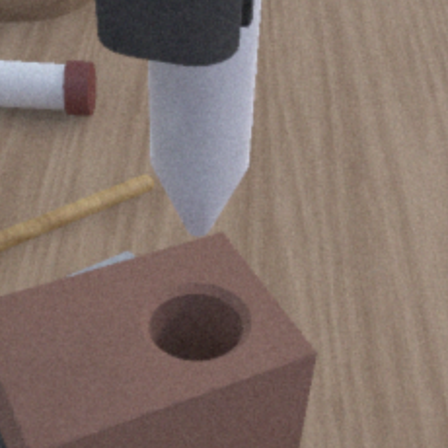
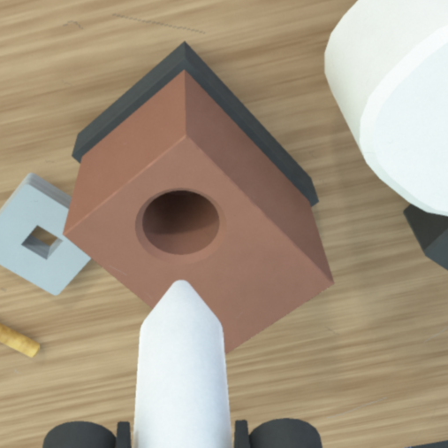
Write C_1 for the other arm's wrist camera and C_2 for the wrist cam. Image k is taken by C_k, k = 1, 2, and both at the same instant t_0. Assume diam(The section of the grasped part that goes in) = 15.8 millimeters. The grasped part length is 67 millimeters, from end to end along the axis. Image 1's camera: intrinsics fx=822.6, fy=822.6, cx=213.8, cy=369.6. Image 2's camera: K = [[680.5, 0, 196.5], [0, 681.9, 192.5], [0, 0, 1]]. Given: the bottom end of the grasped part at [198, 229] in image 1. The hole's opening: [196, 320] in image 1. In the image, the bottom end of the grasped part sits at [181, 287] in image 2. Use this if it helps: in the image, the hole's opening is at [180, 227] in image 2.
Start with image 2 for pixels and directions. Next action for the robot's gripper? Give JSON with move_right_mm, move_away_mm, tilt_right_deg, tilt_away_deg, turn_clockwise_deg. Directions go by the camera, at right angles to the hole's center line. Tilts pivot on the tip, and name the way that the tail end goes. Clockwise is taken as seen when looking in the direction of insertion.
{"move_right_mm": 0.0, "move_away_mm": 0.0, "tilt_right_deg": 0, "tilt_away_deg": 0, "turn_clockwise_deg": 0}
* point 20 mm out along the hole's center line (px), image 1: [198, 239]
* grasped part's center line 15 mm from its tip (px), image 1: [199, 154]
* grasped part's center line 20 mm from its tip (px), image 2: [181, 357]
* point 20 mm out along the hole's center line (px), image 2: [181, 280]
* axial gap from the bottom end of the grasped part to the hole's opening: 22.3 mm
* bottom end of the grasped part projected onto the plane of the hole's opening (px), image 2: [180, 227]
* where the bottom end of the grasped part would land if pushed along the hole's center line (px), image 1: [195, 320]
